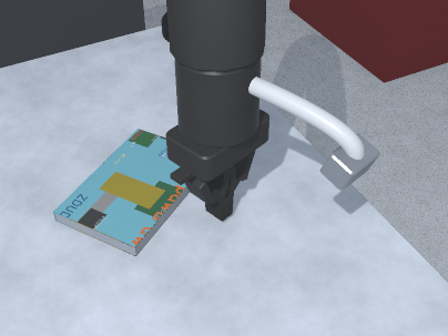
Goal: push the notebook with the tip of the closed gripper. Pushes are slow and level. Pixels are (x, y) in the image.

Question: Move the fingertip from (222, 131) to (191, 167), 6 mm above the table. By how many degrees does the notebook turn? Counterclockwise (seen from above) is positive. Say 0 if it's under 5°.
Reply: -10
